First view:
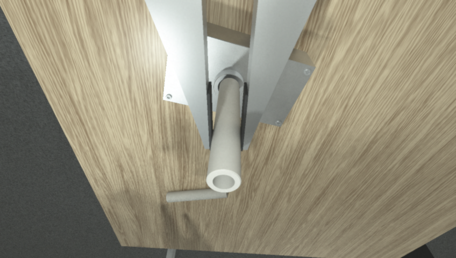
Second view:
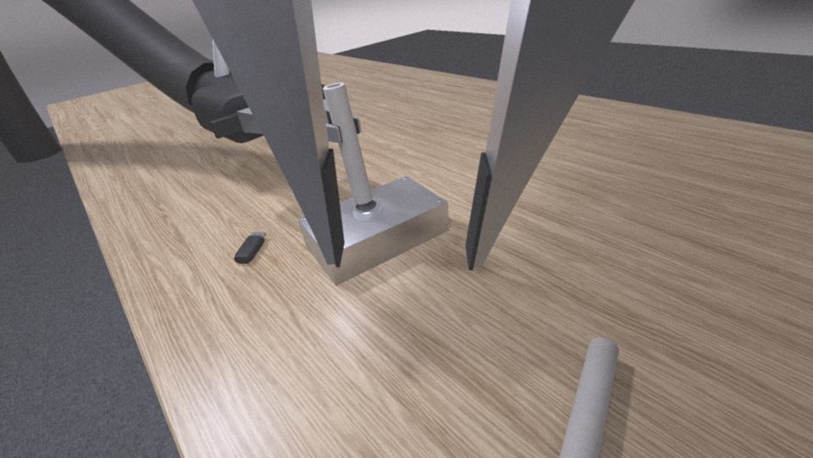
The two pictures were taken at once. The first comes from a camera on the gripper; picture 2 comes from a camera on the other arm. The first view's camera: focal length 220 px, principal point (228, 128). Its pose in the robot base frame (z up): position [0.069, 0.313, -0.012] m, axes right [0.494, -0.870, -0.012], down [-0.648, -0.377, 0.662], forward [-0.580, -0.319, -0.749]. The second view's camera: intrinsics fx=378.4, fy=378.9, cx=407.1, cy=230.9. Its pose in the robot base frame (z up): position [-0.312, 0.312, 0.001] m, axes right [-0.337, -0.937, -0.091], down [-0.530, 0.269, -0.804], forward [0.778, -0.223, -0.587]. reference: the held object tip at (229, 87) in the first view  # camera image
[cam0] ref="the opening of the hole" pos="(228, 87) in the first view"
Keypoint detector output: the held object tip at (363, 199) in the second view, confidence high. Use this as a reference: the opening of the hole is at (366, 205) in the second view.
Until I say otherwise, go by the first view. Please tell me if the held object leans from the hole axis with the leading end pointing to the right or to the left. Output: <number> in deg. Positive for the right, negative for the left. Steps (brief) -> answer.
Leading end at (229, 87)
50 mm back along its center line: (227, 121)
If it were straight, that would be at (229, 126)
The difference has a component of 1.7 px to the left
At about 1.5 px/mm, that's 1.7 / 1.5 = 1.1 mm
Its tail end leans asin(1.1 / 50) = 1° that way, so its leading end points to the right
Answer: 1

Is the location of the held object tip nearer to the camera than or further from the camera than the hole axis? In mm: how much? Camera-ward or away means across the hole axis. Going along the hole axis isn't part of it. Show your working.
The first view: leading end at (229, 87), hole at (228, 87)
The second view: leading end at (363, 199), hole at (366, 205)
Let g be the gap along the axis, d the offset away from the first view's camera, and s the offset to the right in the first view
s ≈ 0.7 mm
In the first view it looks -0.4 mm out along the axis: 0.51 g + 0.86 d = -0.4
In the second view it looks 5.6 mm out along the axis: 0.86 g - 0.41 d + 0.32 s = 5.6
Solving: g = 4.7 mm, d = -3.3 mm
Answer: nearer, 3.3 mm

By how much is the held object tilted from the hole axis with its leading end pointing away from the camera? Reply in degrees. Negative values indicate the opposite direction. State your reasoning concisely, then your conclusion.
Leading end at (229, 87)
50 mm back along its center line: (227, 121)
If it were straight, that would be at (229, 126)
The difference has a component of 4.2 px nearer to the camera
At about 1.15 px/mm, that's 4.2 / 1.15 = 3.7 mm
Its tail end leans asin(3.7 / 50) = 4° that way, so its leading end points further from the camera
Answer: 4
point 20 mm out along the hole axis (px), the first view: (228, 100)
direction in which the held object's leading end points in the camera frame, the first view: [0.03, -0.60, 0.80]
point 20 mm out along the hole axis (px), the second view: (362, 186)
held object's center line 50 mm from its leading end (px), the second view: (349, 147)
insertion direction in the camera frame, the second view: [0.09, 0.80, 0.59]
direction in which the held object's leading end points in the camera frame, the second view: [0.16, 0.82, 0.56]
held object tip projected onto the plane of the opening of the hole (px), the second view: (364, 203)
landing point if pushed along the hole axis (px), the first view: (229, 84)
